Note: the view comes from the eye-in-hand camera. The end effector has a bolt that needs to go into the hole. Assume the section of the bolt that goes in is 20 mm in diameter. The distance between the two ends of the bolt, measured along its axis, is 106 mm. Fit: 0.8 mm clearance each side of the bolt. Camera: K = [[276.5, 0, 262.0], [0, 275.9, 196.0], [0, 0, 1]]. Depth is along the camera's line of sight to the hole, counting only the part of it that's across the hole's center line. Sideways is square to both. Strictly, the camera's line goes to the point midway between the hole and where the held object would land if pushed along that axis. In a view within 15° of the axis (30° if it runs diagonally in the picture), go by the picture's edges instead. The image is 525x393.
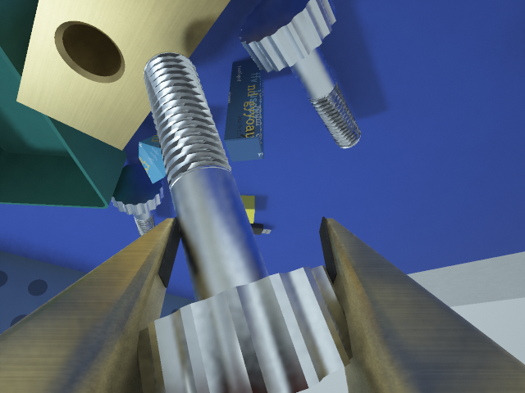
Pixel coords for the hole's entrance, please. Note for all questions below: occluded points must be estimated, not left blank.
(91, 54)
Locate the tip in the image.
(170, 73)
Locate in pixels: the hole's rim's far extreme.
(84, 73)
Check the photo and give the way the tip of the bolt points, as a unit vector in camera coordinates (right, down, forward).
[-0.33, -0.84, 0.42]
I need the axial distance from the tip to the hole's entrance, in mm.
12.1 mm
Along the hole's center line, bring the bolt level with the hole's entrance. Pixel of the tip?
(175, 56)
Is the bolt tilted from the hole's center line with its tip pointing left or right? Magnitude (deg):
left, 19°
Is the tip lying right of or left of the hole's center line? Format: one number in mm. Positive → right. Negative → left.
26.5
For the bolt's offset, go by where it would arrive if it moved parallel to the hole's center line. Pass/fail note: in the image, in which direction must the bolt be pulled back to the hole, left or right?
Left
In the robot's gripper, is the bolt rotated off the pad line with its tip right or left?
left
